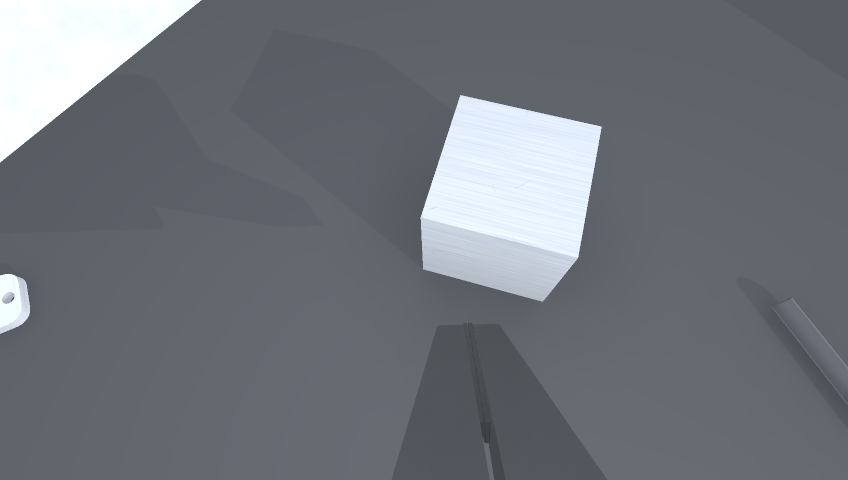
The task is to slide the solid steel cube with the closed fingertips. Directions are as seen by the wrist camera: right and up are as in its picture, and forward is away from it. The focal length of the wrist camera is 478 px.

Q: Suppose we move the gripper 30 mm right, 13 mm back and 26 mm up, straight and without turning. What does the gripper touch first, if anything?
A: Nothing

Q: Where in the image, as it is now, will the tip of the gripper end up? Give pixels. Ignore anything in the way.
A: [603, 230]

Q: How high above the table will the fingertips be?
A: 54 mm

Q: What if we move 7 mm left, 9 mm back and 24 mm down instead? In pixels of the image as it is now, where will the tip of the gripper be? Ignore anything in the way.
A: [439, 439]

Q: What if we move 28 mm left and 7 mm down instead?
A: [357, 360]

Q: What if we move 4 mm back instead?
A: [469, 335]
